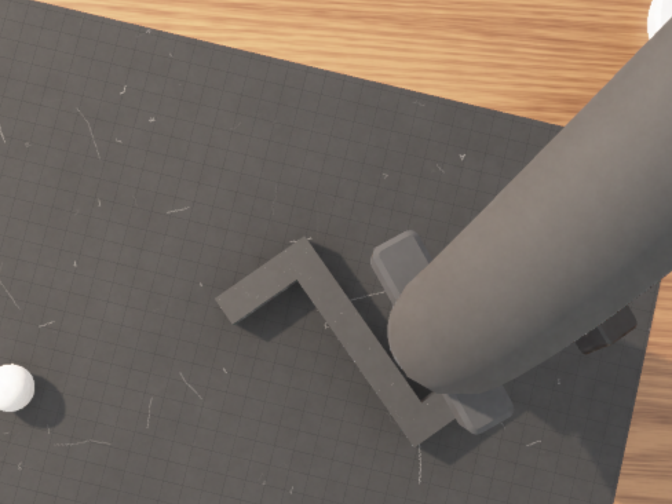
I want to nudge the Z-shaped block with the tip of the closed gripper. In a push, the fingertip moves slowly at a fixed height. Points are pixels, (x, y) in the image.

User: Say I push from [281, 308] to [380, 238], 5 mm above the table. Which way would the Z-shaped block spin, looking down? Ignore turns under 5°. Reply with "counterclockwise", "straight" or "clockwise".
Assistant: clockwise

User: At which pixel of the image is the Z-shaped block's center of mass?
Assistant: [358, 340]

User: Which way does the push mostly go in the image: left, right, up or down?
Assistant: right
